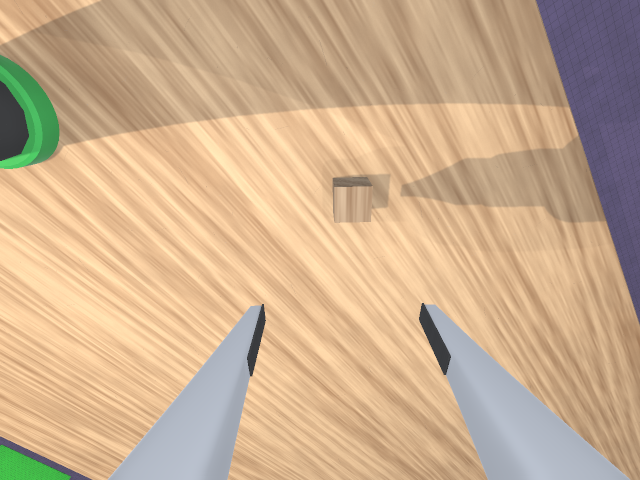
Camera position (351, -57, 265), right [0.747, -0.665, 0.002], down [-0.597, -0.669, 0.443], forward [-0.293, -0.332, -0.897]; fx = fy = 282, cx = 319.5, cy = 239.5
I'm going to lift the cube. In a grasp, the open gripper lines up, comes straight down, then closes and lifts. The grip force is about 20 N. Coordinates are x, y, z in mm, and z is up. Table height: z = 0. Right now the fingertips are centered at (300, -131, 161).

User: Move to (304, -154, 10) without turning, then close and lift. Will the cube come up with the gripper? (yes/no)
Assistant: no

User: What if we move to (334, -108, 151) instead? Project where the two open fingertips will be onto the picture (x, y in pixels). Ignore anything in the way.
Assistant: (283, 227) and (449, 225)

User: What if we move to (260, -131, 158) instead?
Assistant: (212, 349) and (352, 348)

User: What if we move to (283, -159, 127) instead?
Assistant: (288, 316) and (404, 315)

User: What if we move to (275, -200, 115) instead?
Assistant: (321, 343) and (422, 342)
